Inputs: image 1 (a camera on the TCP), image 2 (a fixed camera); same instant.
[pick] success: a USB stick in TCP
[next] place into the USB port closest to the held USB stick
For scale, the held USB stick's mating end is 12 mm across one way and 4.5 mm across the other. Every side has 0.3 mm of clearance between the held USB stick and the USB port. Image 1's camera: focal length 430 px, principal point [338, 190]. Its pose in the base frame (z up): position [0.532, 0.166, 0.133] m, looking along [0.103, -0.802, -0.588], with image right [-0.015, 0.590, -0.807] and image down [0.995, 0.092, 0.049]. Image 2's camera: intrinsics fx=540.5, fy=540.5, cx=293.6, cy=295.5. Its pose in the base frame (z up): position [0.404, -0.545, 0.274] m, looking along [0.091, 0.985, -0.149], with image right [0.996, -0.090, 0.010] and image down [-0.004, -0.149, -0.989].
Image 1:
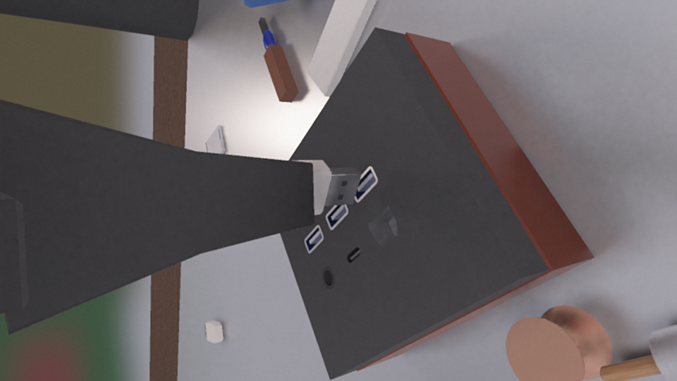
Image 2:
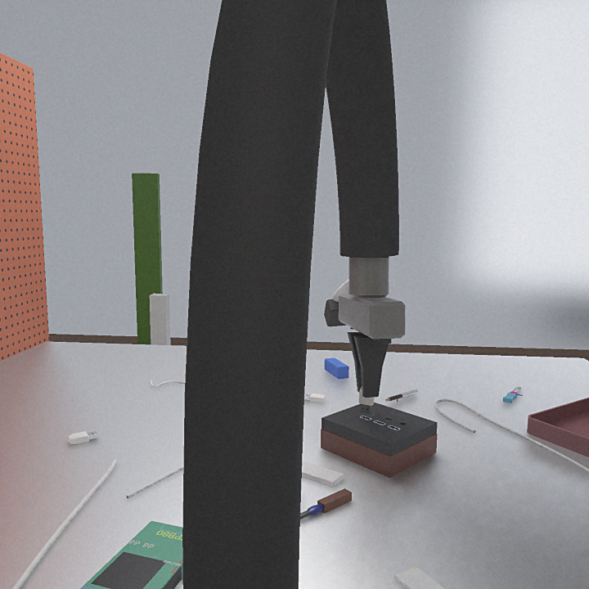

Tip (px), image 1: [354, 185]
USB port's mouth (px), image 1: [363, 184]
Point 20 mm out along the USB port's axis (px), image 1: [315, 187]
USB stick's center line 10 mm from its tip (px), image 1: [327, 187]
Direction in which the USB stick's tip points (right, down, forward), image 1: [0.88, -0.05, 0.47]
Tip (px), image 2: [365, 412]
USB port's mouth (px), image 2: [365, 417]
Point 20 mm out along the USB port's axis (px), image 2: [366, 401]
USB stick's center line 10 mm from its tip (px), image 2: [366, 404]
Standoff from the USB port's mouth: 6.0 mm
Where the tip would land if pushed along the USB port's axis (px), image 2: [365, 417]
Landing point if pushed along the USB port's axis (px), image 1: [368, 185]

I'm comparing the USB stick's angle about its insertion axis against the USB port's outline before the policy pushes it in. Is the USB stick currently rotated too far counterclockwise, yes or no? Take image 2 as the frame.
Yes.

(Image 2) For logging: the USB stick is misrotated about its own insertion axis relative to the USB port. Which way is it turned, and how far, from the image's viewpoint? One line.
counterclockwise 23.7 degrees

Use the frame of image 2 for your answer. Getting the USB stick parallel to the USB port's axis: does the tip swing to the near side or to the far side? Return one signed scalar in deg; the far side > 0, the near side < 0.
-7.7

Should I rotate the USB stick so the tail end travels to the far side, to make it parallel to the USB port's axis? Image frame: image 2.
Yes

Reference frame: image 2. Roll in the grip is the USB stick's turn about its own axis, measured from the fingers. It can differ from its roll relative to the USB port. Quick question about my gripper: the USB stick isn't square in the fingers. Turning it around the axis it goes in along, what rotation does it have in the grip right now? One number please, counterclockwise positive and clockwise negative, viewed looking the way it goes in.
-31.6°

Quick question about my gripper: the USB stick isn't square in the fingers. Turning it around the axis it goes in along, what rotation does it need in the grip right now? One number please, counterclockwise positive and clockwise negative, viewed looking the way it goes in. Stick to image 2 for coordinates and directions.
31.6°

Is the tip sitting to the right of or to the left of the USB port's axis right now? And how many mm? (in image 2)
0.6 mm left

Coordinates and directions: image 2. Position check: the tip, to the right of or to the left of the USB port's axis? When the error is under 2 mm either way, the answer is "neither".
neither

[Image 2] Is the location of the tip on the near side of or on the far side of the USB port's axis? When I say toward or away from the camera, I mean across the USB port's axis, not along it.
Far side

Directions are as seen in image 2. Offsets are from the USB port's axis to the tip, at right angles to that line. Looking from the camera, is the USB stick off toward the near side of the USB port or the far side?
Far side

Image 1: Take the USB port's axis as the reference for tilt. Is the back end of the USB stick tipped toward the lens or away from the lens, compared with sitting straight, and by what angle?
Away from the lens, 8.1°

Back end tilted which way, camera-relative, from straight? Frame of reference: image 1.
Away from the camera.

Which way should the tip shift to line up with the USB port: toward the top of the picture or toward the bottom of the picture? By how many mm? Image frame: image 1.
0.2 mm up
